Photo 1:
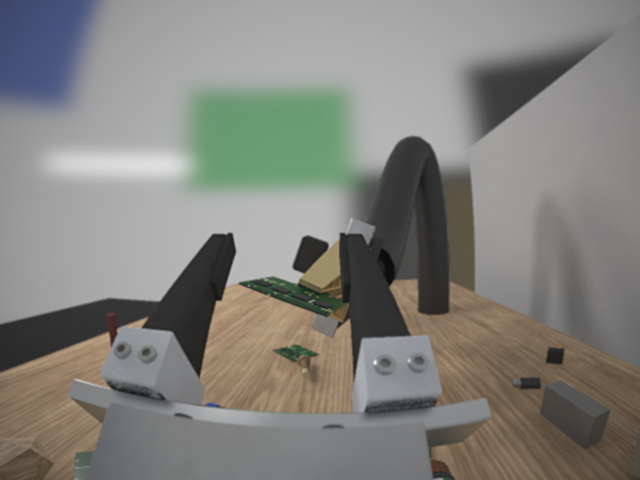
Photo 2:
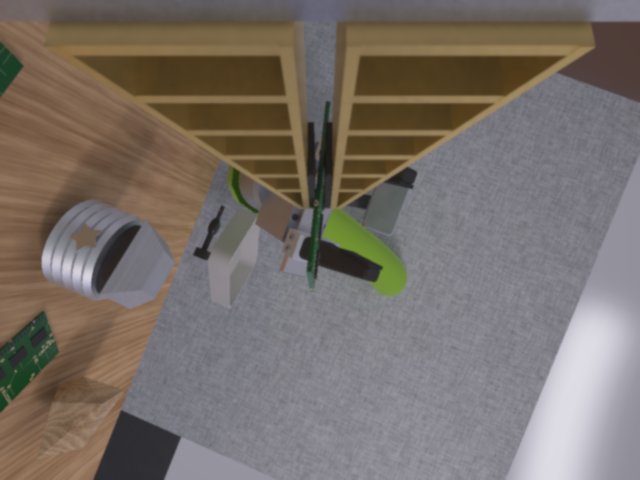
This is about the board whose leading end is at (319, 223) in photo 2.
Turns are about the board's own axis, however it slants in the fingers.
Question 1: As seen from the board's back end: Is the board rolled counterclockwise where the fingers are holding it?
no
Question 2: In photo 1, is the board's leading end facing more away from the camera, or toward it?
toward
